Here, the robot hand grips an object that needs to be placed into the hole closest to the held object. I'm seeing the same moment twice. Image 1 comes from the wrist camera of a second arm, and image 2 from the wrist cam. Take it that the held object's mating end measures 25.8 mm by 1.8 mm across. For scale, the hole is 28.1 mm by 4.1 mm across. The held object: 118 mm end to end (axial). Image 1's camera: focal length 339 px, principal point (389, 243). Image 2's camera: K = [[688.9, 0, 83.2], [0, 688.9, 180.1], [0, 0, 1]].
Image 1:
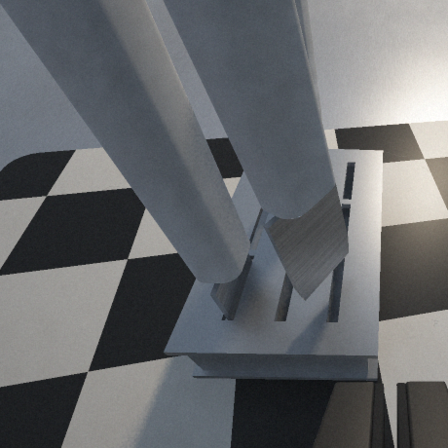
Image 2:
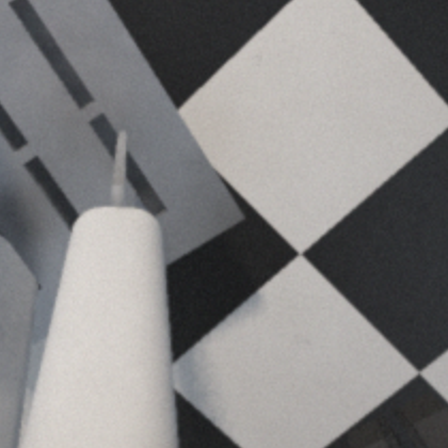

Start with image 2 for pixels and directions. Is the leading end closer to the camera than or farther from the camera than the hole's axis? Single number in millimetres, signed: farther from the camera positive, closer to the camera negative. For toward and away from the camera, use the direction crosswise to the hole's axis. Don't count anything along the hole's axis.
1

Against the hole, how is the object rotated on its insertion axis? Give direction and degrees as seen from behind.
Clockwise 32.9°

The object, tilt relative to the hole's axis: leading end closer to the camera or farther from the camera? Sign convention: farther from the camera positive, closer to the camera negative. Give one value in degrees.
-1.5

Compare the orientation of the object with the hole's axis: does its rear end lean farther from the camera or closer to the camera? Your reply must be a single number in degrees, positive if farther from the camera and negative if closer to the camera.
1.5

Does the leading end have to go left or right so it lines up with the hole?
Right

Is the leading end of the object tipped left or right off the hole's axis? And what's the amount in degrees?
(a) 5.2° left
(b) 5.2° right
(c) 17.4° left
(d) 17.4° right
b

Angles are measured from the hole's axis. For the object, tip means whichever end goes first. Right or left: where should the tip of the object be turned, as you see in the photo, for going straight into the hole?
left

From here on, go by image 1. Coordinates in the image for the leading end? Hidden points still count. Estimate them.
(327, 275)

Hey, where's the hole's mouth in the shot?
(336, 287)

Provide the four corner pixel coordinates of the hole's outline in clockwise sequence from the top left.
(334, 257), (344, 257), (337, 322), (326, 322)

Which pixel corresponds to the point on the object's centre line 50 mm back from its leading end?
(286, 155)

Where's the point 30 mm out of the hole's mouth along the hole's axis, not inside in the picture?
(327, 234)

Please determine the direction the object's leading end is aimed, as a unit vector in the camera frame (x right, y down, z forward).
[0.06, 0.65, 0.76]

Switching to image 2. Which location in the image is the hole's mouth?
(128, 167)

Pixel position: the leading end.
(122, 184)

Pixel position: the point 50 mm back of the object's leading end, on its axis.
(114, 296)

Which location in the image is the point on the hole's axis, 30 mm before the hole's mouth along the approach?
(139, 211)

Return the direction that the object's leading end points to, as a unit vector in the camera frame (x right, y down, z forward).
[0.08, -0.33, 0.94]

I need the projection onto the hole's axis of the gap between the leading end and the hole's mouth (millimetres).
8 mm

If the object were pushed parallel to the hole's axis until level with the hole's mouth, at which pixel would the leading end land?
(120, 173)

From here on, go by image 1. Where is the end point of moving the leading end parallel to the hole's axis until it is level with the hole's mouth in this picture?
(329, 287)
